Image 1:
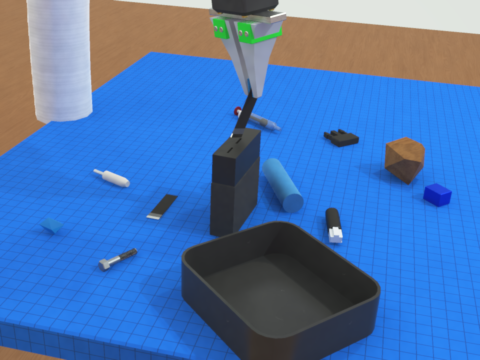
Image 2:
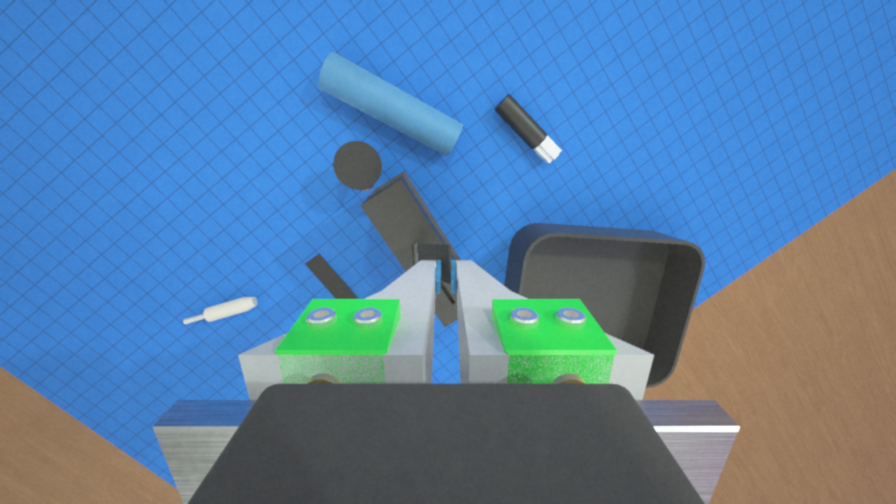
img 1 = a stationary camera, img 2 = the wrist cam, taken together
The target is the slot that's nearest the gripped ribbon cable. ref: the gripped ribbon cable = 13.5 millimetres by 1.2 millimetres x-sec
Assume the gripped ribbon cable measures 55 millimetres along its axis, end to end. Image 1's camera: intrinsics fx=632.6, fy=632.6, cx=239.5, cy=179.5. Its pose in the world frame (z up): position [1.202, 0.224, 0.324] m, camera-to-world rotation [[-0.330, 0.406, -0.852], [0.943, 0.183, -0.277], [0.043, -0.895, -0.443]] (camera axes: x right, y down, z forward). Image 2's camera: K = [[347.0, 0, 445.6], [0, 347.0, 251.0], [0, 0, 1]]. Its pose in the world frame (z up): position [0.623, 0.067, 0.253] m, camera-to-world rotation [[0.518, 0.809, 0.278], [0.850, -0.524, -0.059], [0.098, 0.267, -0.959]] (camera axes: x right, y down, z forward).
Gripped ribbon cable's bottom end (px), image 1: [236, 137]
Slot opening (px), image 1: [238, 140]
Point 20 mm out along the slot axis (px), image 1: [239, 121]
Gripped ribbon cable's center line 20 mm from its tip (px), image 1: [243, 119]
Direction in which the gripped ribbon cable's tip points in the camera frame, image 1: [-0.36, 0.82, 0.44]
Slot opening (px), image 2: [421, 255]
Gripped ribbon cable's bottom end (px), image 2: [413, 257]
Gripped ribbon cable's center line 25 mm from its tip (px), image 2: [427, 259]
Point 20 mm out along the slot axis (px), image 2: [422, 267]
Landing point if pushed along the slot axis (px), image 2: [413, 255]
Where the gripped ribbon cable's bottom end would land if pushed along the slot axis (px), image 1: [235, 139]
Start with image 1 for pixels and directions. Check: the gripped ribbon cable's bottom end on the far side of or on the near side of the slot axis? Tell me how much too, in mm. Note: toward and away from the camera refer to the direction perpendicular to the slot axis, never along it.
2.9 mm to the far side
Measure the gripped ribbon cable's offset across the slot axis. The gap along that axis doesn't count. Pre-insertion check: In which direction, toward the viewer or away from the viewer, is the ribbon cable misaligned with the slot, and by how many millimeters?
Away from the viewer, 2.9 mm
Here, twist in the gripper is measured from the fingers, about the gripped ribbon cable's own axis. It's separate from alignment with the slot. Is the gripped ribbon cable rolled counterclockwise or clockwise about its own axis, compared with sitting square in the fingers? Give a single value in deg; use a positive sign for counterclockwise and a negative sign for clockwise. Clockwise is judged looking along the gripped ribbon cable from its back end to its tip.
3
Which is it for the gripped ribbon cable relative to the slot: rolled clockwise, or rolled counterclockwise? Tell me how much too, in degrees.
31° clockwise
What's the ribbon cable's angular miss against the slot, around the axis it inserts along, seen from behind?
31 degrees clockwise
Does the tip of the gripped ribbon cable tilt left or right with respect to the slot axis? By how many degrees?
18° left
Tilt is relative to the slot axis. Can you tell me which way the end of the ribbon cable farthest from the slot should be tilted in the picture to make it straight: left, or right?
Left
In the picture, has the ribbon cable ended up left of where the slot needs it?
Yes
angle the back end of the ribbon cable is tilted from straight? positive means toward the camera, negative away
+2°
